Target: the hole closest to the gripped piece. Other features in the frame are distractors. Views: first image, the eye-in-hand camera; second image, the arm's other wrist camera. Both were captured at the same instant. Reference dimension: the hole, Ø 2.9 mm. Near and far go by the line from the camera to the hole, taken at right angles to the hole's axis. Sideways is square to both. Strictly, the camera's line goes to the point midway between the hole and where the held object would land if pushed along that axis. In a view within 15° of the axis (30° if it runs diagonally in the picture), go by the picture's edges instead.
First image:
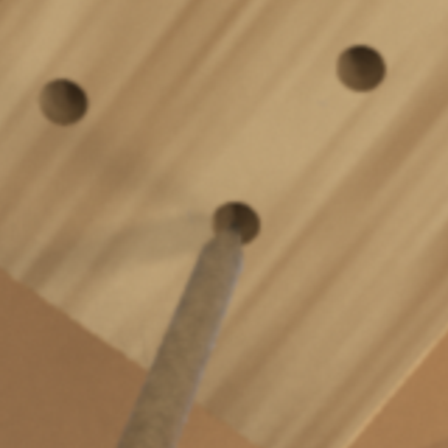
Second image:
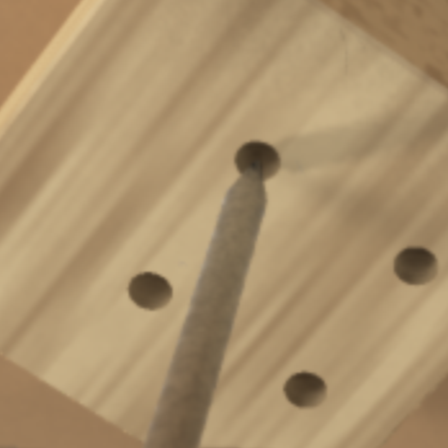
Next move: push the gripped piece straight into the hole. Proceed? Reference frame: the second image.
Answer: Yes. It's lined up and straight, so guide it straight in.
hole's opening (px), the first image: [235, 223]
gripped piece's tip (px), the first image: [235, 225]
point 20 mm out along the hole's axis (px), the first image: [155, 437]
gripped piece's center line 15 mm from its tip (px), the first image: [174, 376]
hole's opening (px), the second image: [257, 161]
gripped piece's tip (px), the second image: [257, 162]
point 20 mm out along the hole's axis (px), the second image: [181, 399]
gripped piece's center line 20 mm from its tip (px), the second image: [185, 401]
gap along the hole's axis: 0.2 mm
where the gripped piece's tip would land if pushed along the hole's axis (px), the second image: [257, 161]
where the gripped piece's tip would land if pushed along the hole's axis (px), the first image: [235, 224]
